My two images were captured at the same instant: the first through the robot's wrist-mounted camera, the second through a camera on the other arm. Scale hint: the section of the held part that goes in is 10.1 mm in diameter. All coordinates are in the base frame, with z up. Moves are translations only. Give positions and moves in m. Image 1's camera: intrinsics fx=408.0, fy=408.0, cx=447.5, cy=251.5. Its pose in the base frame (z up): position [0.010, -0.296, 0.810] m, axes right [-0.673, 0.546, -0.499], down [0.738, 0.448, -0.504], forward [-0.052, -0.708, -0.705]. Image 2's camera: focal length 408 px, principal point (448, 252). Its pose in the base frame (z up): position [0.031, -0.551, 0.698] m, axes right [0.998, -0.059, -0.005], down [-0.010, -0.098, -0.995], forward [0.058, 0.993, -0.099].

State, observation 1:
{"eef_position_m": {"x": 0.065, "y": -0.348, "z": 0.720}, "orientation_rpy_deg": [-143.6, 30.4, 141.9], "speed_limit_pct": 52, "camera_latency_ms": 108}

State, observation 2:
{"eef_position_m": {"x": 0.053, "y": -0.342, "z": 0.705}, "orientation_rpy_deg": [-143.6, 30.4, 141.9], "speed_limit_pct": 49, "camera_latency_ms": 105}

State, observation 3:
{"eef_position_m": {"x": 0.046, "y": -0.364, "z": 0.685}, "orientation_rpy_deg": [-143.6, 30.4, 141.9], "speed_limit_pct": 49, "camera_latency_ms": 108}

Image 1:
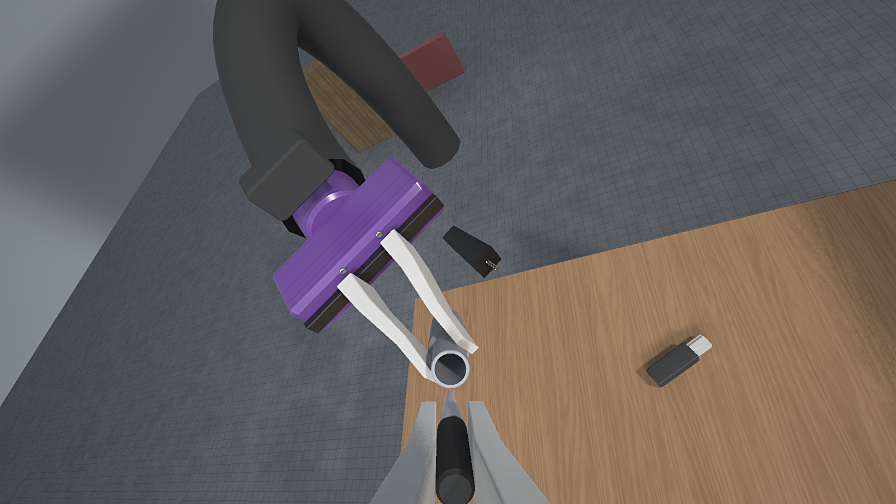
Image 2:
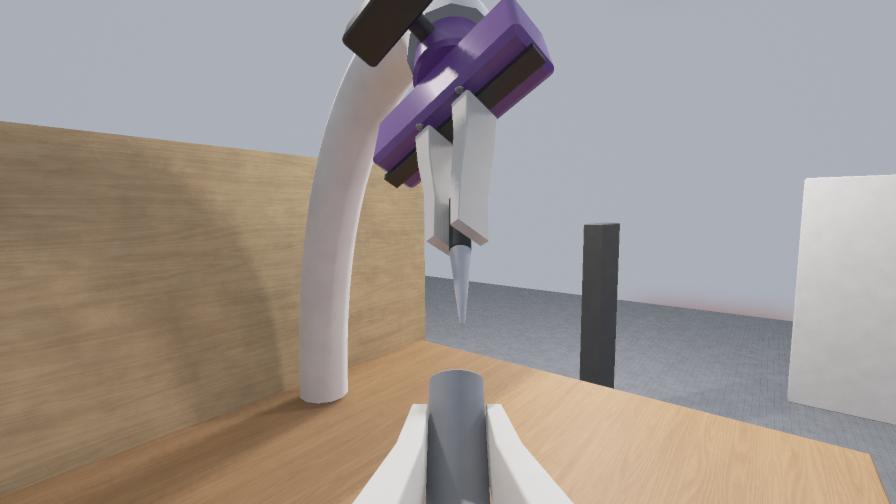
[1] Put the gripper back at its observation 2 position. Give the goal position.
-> {"x": 0.053, "y": -0.342, "z": 0.705}

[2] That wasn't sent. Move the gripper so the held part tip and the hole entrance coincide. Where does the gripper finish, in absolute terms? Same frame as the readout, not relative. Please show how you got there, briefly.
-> Now at {"x": 0.046, "y": -0.364, "z": 0.685}
Move by {"x": -0.004, "y": -0.018, "z": -0.015}
x: 0.046 - 0.004 = 0.042
y: -0.364 - 0.018 = -0.382
z: 0.685 - 0.015 = 0.670
So: {"x": 0.042, "y": -0.382, "z": 0.670}
